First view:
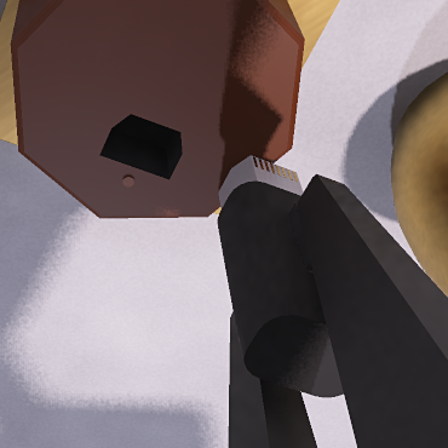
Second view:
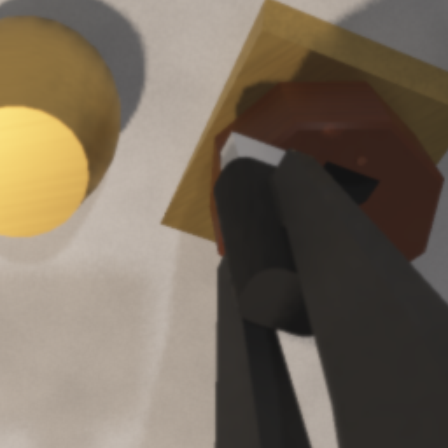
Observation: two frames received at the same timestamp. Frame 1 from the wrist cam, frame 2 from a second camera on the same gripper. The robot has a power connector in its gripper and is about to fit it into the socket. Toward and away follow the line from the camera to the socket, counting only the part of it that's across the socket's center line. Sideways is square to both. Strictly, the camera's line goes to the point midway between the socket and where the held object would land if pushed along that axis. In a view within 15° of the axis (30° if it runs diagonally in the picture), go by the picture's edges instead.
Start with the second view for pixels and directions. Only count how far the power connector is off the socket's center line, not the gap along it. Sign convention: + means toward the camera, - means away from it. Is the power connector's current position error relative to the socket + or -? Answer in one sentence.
The error is +.
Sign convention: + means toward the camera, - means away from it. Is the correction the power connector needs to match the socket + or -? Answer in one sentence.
The correction is -.
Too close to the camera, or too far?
Too close.
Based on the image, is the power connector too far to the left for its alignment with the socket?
Yes
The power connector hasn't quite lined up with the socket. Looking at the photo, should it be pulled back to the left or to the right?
It should be pulled back to the right.
